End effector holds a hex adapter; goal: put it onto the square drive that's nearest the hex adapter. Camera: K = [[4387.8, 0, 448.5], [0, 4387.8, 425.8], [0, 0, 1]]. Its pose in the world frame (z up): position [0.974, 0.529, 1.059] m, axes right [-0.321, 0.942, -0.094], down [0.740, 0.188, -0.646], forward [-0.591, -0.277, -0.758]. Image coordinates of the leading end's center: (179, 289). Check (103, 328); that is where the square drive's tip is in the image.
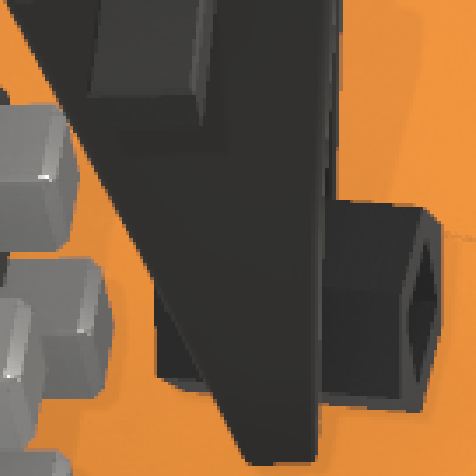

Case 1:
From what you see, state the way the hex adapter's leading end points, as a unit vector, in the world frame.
[0.14, -0.99, 0.01]
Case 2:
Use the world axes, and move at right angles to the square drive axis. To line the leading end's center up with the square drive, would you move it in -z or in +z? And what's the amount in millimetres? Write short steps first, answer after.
Move down in the image ≈ 4.6 mm, along [0.72, 0.19, -0.67]
Move away from the camera ≈ -0.1 mm, along [-0.65, -0.17, -0.75]
z: 4.6 × -0.67 + -0.1 × -0.75 = -3.0 mm
Answer: 3.0 mm -z
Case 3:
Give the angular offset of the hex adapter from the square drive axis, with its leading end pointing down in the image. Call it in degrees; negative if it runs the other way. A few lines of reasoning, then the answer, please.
Leading end at (179, 289)
30 mm back along its center line: (422, 311)
If it were straight, that would be at (426, 287)
The difference has a component of 23.7 px down in the image
At about 8.35 px/mm, that's 23.7 / 8.35 = 2.8 mm
Its rear end leans asin(2.8 / 30) = 5° that way, so its leading end points up in the image
Answer: -5
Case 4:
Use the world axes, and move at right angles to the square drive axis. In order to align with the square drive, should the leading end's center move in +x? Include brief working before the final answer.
Move down in the image ≈ 4.6 mm, along [0.72, 0.19, -0.67]
Move away from the camera ≈ -0.1 mm, along [-0.65, -0.17, -0.75]
x: 4.6 × 0.72 + -0.1 × -0.65 = 3.4 mm
Answer: yes
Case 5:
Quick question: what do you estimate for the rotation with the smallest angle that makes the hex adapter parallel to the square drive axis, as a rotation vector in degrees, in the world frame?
[1, 0, 7]
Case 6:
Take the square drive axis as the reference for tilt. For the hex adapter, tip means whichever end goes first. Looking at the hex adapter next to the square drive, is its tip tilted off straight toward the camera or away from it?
Its tip is tilted off away from the camera.
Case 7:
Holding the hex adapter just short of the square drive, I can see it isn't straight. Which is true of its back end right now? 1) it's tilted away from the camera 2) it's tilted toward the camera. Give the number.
2
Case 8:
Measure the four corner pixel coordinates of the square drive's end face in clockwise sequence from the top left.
(102, 266), (115, 324), (105, 390), (91, 332)
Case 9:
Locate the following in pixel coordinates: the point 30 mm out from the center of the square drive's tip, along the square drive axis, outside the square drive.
(349, 326)
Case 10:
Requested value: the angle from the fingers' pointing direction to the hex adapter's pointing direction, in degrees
90
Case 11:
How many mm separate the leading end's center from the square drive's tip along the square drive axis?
9.4 mm
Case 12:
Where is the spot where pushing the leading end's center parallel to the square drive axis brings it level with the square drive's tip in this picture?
(103, 290)
